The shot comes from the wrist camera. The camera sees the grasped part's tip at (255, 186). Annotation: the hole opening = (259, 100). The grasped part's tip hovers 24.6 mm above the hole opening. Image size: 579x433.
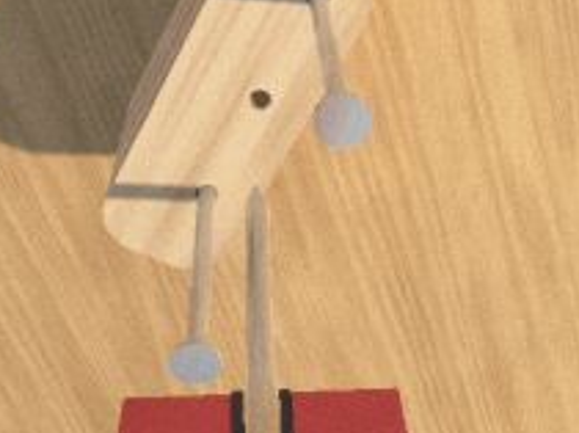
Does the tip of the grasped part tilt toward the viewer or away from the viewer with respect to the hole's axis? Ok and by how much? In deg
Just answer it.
0°

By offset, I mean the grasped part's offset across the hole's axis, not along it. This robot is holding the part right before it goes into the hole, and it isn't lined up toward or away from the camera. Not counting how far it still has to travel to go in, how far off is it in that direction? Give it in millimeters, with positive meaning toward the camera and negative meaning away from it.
-1.3 mm

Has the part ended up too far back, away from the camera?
Yes

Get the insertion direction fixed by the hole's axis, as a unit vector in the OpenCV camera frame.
[-0.04, -0.45, 0.89]

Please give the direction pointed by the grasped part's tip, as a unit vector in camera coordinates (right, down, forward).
[-0.04, -0.45, 0.89]

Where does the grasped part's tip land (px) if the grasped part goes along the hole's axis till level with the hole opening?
(254, 107)

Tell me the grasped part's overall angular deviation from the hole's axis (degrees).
0
